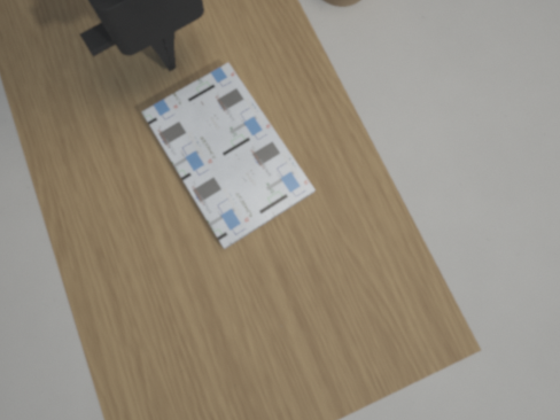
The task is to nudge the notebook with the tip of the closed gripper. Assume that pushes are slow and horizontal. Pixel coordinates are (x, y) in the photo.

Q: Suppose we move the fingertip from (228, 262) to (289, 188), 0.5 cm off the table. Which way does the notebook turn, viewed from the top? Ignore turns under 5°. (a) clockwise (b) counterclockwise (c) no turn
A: b
